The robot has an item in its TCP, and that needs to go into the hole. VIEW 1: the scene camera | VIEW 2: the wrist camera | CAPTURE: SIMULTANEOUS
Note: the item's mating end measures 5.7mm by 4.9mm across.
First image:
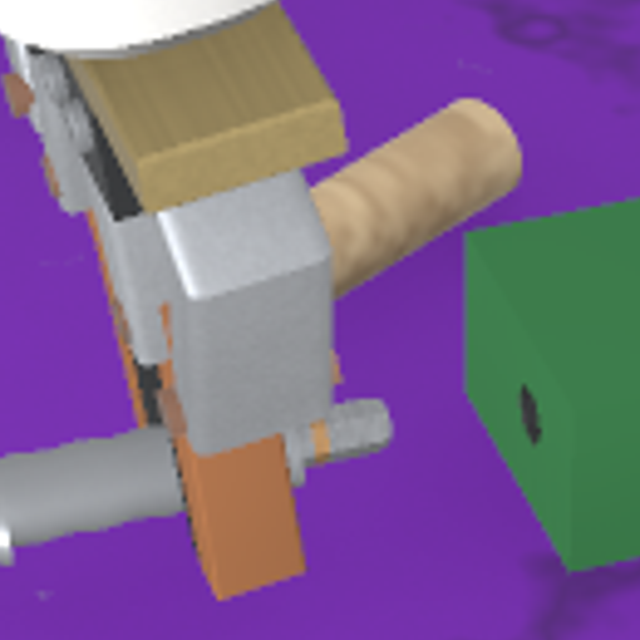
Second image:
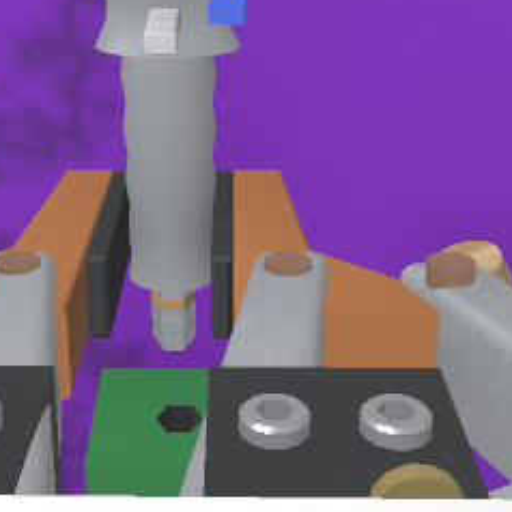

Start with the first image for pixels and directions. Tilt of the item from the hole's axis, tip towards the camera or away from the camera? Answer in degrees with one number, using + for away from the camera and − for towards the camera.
0
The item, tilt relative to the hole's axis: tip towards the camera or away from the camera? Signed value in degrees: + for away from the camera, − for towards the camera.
0
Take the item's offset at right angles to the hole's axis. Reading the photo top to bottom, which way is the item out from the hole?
Toward the top
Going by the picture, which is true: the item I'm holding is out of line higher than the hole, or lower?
higher
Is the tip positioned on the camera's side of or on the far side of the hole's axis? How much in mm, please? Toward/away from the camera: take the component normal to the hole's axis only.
2.1 mm to the camera's side
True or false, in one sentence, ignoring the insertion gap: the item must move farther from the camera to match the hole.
True, it must move farther from the camera.
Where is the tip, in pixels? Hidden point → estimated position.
(385, 422)
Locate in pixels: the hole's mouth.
(529, 415)
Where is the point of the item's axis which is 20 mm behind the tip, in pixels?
(195, 462)
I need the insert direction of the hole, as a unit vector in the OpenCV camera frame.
[0.94, -0.18, 0.28]
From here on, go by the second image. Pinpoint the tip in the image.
(174, 341)
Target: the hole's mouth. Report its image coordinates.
(179, 418)
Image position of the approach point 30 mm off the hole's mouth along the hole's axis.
(174, 235)
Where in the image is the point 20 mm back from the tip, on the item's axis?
(171, 208)
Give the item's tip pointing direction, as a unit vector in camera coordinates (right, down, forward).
[0.00, 0.89, 0.45]
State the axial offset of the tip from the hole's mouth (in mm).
15.6
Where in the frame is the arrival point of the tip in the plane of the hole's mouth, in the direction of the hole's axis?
(177, 433)
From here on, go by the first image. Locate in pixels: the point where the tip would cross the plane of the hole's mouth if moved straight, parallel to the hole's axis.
(530, 392)
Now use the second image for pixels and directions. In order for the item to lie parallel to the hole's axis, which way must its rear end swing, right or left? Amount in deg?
0 deg
